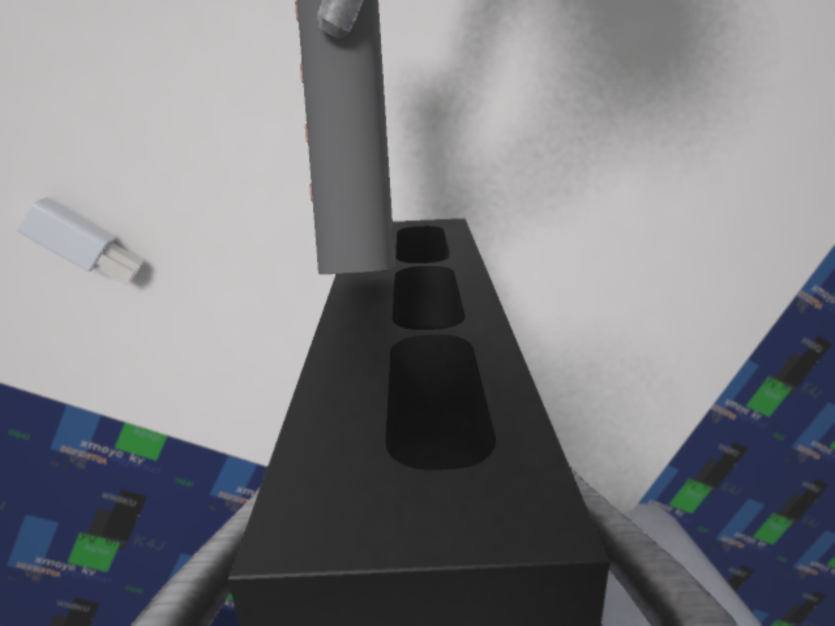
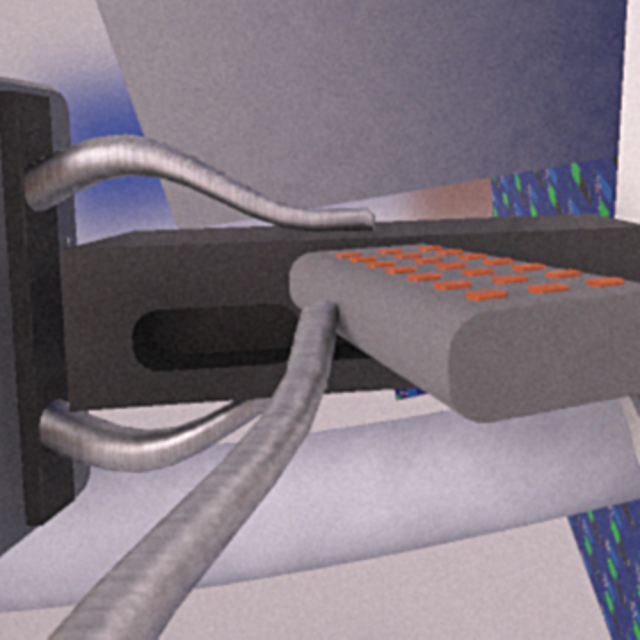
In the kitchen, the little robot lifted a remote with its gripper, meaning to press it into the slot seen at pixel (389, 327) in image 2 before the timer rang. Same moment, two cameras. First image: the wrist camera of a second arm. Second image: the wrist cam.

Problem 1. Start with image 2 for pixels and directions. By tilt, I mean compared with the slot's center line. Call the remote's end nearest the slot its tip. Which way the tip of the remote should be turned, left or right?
It should be turned to the right.
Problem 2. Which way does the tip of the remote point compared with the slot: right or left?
Left
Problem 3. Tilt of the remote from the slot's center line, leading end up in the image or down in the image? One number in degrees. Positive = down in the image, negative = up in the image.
+1.4
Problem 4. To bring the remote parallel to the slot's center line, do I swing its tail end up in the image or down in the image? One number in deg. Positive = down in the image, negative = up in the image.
+1.4
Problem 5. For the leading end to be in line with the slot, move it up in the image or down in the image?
Down
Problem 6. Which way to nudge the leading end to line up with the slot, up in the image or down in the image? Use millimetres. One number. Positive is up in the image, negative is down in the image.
-15.0
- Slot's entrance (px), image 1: (426, 293)
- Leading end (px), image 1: (361, 270)
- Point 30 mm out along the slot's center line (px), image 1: (422, 170)
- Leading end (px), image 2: (370, 277)
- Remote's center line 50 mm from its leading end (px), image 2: (446, 304)
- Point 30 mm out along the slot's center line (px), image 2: (392, 354)
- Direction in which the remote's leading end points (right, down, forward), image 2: [-0.44, -0.03, 0.90]
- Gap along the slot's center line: 8.3 mm
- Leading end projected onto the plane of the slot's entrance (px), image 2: (370, 272)
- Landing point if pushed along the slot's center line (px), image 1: (364, 303)
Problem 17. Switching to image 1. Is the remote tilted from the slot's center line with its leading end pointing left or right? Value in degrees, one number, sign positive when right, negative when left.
+0.3
